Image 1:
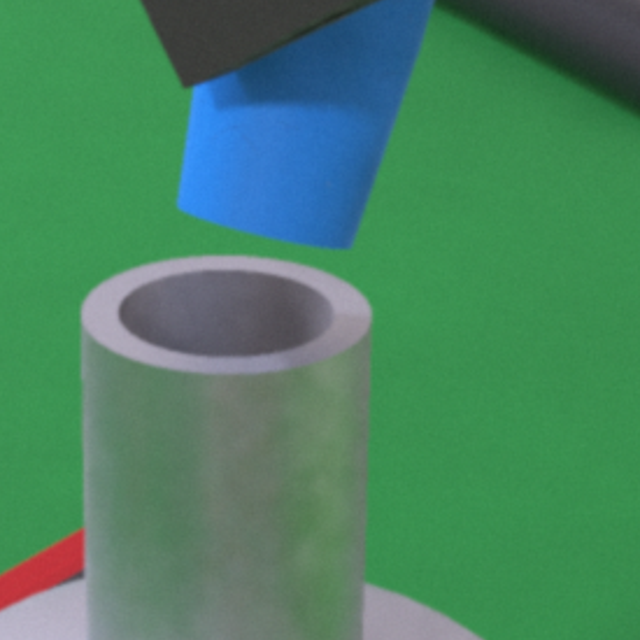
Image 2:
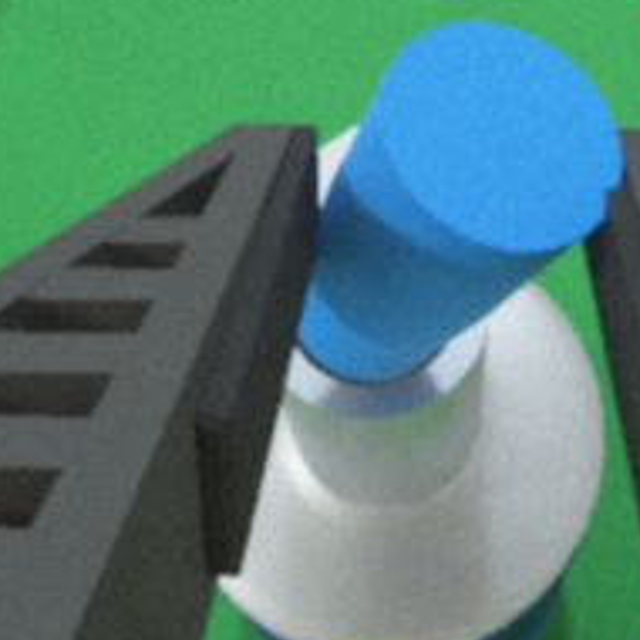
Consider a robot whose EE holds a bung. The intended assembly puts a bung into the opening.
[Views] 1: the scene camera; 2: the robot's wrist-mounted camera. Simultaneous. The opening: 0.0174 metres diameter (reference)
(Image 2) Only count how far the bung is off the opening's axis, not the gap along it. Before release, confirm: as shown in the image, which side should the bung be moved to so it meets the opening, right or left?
Right

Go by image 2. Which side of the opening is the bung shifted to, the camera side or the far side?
The camera side, 3.9 mm.

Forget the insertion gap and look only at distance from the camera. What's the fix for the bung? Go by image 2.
Move it away from the camera.

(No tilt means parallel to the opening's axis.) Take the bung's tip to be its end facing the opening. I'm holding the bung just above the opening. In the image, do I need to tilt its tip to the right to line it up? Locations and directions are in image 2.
Yes

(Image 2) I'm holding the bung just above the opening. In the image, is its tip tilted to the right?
No

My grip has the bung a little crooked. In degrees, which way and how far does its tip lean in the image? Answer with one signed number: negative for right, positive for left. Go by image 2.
20°

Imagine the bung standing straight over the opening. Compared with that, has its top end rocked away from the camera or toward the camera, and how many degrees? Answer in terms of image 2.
Toward the camera, 4 degrees.

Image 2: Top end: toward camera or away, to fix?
away
